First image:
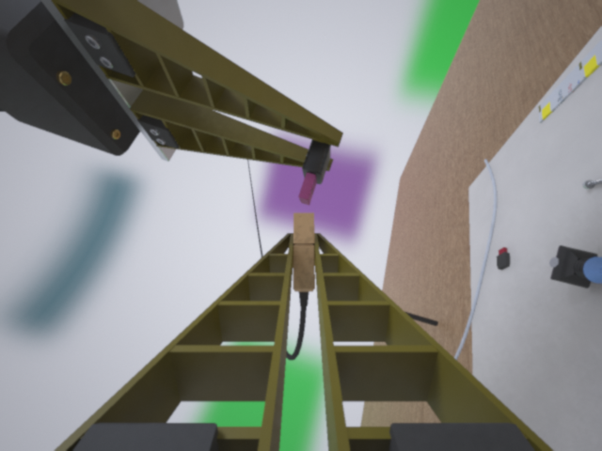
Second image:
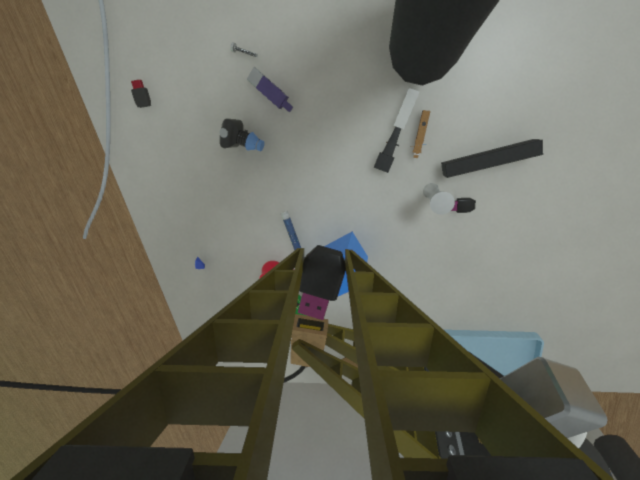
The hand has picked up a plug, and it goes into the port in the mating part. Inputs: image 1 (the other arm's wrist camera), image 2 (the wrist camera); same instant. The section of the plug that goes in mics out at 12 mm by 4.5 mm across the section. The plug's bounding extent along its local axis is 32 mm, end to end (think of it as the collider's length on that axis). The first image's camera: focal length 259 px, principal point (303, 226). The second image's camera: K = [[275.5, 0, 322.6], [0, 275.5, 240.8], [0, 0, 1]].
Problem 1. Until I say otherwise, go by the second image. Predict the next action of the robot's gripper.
Swing the plug's tail end 7.9 deg to the left and 18.0 deg nearer to the camera, pivoting on its tip. Twist it 3.9 deg anticlockwise, as seen from its tail end. Then push it straight in.
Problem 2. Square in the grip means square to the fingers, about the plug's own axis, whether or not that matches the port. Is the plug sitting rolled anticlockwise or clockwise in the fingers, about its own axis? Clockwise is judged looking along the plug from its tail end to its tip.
clockwise
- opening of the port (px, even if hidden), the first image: (303, 217)
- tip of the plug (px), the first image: (304, 201)
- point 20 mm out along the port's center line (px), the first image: (303, 177)
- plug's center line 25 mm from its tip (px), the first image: (320, 151)
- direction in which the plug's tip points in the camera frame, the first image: [-0.31, 0.94, -0.10]
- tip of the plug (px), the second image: (311, 314)
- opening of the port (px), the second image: (310, 324)
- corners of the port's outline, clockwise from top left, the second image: (298, 317), (324, 322), (323, 331), (296, 327)
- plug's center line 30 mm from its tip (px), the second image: (327, 254)
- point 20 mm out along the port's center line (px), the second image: (313, 296)
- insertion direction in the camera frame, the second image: [-0.09, 0.77, 0.63]
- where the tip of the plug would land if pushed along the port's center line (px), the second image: (310, 324)
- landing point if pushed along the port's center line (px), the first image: (304, 218)
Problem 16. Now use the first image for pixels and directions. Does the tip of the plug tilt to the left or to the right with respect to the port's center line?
left
